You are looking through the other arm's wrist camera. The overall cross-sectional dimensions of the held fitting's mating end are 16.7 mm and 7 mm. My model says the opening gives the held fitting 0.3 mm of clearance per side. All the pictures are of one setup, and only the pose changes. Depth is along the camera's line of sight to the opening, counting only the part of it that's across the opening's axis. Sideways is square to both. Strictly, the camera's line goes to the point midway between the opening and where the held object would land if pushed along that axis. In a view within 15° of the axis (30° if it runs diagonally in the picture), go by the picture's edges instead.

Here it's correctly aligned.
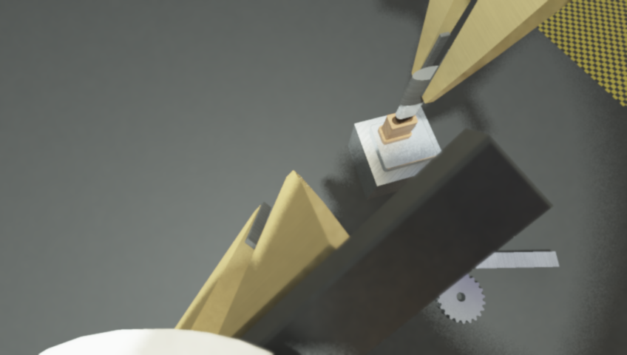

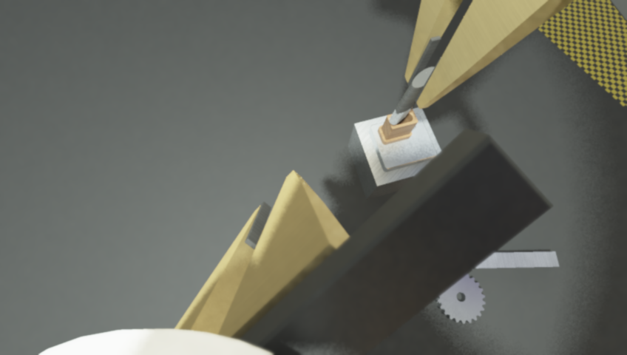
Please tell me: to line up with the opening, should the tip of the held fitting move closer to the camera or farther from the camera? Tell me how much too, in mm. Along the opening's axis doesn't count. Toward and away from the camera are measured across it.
4.9 mm farther

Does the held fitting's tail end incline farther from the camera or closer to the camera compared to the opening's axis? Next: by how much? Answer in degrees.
3° farther

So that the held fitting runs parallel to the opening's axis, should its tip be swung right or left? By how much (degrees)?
3° right

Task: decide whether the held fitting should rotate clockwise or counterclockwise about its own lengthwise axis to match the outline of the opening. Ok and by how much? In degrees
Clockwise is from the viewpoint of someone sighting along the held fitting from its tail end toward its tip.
25° clockwise

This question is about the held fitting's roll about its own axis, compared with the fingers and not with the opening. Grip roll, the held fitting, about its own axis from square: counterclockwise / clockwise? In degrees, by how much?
25° counterclockwise

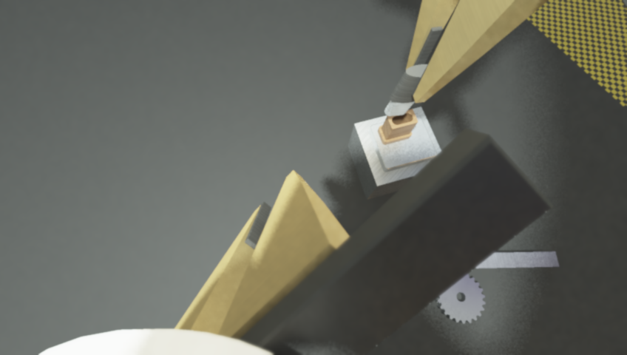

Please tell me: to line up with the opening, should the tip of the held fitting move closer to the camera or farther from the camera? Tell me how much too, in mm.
7.7 mm farther

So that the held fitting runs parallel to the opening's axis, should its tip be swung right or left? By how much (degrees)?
5° right

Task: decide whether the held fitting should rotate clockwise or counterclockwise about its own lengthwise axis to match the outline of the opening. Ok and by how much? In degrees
8° counterclockwise

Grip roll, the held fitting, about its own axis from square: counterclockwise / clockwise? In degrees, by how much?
0°

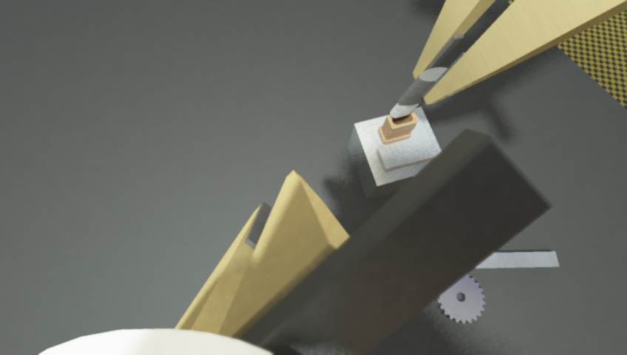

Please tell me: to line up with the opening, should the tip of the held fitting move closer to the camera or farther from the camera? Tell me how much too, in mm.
3.1 mm farther

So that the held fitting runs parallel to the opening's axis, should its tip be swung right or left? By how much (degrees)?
9° right

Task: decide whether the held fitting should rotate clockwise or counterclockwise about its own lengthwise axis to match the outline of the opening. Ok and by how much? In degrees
3° clockwise

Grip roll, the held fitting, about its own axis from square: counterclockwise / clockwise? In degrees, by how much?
0°

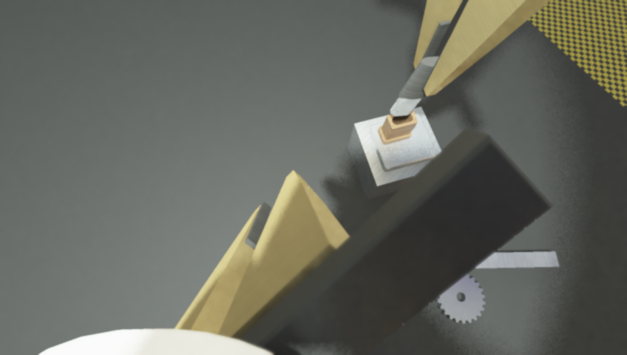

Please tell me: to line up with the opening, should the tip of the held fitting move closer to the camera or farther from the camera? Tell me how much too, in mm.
5.0 mm farther

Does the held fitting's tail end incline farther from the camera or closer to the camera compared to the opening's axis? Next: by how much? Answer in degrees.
13° farther

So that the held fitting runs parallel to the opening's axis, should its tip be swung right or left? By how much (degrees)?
6° right

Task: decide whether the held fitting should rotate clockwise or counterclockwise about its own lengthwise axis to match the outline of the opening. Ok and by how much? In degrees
2° counterclockwise

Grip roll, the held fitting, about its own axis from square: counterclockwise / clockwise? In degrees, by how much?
1° clockwise

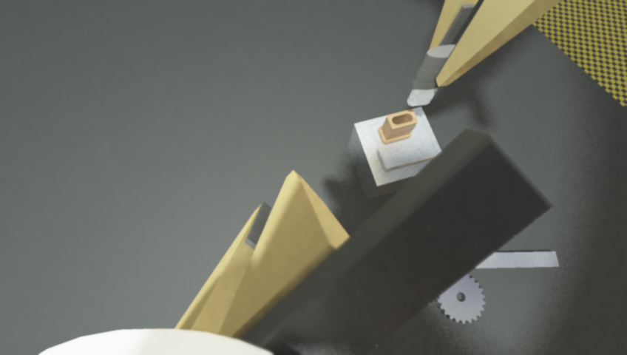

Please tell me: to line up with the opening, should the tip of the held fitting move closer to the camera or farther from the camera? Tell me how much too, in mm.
3.4 mm closer

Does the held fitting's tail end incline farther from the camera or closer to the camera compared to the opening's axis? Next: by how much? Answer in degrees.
1° farther

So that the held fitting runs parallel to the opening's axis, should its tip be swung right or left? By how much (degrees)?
2° left

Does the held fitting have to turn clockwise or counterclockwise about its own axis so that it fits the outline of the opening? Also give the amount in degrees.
8° counterclockwise

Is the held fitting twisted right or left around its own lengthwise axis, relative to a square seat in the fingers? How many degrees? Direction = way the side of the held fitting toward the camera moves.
0°

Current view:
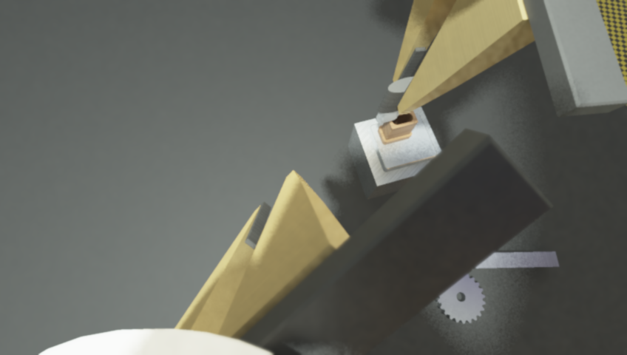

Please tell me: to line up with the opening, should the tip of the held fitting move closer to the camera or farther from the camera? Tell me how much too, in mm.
11.5 mm farther

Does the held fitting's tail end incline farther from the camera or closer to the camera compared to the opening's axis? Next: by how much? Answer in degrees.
5° closer

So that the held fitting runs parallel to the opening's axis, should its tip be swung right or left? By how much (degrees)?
3° right

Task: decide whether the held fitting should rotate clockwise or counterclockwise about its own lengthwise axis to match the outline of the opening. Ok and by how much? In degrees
0°

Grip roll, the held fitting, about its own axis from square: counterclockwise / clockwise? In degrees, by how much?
11° counterclockwise
